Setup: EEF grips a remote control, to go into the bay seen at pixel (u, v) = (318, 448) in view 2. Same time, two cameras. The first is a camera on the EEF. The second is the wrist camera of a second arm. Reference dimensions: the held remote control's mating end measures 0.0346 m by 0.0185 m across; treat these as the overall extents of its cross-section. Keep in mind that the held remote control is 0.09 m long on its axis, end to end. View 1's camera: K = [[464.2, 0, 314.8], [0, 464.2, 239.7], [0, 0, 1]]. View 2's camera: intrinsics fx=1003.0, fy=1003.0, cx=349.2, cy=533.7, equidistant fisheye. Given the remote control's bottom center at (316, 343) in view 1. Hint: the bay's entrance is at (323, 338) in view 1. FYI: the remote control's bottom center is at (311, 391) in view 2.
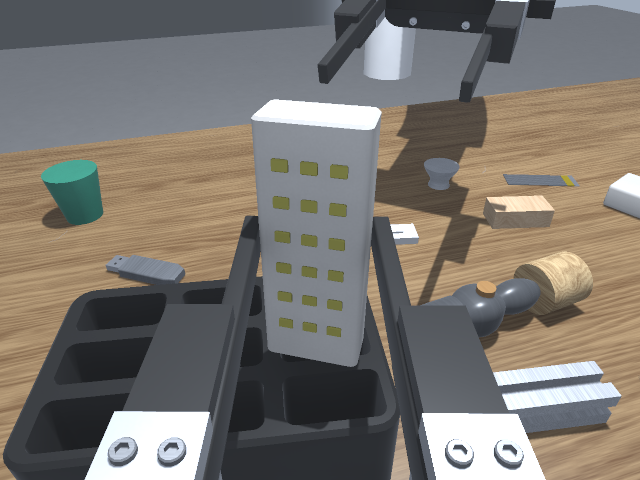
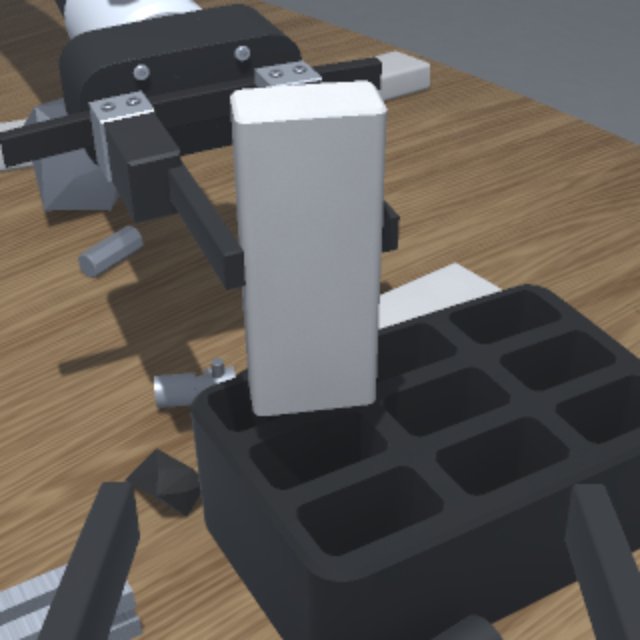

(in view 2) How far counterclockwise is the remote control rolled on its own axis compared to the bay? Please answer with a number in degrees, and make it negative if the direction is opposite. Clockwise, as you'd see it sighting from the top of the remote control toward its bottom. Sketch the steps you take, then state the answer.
Across its bottom, its midline runs from (254, 397) to (367, 385)
Matched to the bay, that would run from (260, 410) to (360, 373)
So it's rolled about 21° clockwise
Answer: -21

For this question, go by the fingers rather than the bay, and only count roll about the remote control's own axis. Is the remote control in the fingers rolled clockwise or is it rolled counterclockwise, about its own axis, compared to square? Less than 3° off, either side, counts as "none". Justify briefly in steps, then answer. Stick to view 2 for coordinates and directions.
Across its bottom, its midline runs from (254, 397) to (367, 385)
Square in the fingers, that would run from (257, 406) to (363, 376)
So it's rolled about 14° clockwise
Answer: Clockwise

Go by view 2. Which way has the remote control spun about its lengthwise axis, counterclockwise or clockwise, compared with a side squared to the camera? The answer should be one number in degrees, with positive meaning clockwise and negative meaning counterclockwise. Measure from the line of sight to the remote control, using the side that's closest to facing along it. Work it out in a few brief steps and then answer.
Across its bottom, its midline runs from (254, 397) to (367, 385)
Square to the camera, that would run from (253, 392) to (368, 390)
So it's rolled about 8° counterclockwise
Answer: -8

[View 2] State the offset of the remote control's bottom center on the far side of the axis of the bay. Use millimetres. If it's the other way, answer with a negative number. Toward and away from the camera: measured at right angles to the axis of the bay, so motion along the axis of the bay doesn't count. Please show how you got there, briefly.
View 2: bottom at (311, 391), bay at (318, 448)
View 1: bottom at (316, 343), bay at (323, 338)
Let g be the gap along the axis, d the offset away from view 2's camera, and s the offset to the right in view 2
s ≈ -1.8 mm
In view 2 it looks 16.3 mm out along the axis: 0.75 g + 0.66 d = 16.3
In view 1 it looks -1.7 mm out along the axis: 0.68 g - 0.68 d + 0.27 s = -1.7
Solving: g = 10.7 mm, d = 12.5 mm
Answer: +12.5

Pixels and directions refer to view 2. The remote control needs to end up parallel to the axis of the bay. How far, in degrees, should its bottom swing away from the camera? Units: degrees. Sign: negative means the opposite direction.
-3

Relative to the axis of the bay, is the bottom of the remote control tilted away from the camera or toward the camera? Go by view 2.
Away

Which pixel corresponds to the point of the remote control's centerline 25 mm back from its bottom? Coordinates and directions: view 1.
(316, 292)

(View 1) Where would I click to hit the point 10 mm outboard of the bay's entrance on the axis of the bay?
(323, 321)

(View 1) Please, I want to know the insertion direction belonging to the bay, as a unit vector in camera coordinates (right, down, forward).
[0.02, 0.82, 0.58]

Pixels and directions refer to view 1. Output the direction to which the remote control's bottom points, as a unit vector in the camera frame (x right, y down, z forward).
[0.00, 0.84, 0.54]

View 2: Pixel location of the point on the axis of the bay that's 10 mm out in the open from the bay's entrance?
(318, 421)

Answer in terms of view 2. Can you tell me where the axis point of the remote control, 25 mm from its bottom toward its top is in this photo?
(310, 321)

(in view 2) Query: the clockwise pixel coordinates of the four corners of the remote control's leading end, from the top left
(251, 379), (362, 367), (373, 404), (257, 417)

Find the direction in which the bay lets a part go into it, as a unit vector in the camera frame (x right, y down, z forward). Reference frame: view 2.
[-0.01, 0.69, 0.72]

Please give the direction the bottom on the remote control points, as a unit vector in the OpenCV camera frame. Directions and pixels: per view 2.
[-0.01, 0.66, 0.75]

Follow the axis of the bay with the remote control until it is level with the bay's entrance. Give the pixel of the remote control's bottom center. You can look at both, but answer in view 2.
(311, 420)

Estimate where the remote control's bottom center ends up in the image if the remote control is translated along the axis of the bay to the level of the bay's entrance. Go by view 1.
(316, 361)

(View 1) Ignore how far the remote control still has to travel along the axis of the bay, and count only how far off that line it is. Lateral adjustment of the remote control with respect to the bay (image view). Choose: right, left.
Right

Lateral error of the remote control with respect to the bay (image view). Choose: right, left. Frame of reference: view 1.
Left
